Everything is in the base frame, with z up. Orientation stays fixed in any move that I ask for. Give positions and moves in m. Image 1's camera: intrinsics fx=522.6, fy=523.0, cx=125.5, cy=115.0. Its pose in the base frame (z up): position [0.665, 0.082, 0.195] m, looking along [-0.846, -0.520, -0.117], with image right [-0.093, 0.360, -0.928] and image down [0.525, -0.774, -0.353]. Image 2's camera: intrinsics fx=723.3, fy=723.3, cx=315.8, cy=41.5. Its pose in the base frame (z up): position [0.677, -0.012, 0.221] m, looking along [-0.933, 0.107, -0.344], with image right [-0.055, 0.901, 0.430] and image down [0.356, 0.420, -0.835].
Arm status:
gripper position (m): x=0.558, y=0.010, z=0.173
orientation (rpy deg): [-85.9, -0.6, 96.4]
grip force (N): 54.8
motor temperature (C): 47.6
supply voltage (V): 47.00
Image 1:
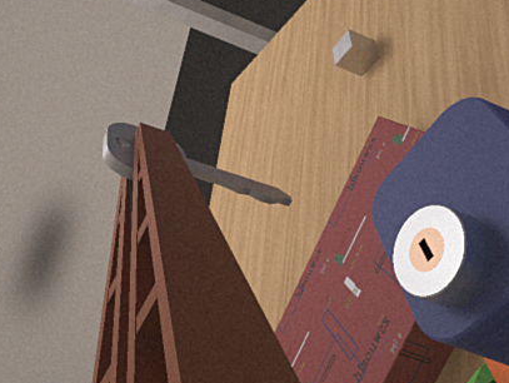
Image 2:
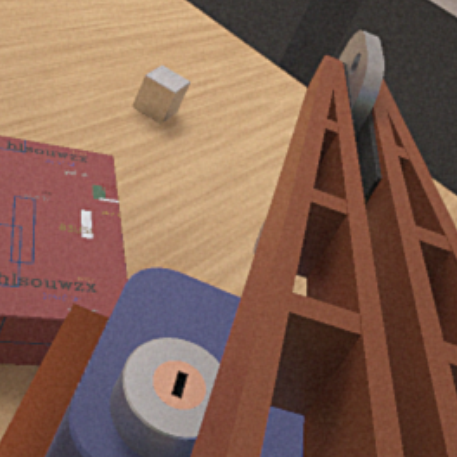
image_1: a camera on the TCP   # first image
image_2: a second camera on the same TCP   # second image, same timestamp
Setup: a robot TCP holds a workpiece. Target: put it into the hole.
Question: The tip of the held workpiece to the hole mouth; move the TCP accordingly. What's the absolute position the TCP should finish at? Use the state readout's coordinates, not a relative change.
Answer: x=0.556, y=0.009, z=0.131
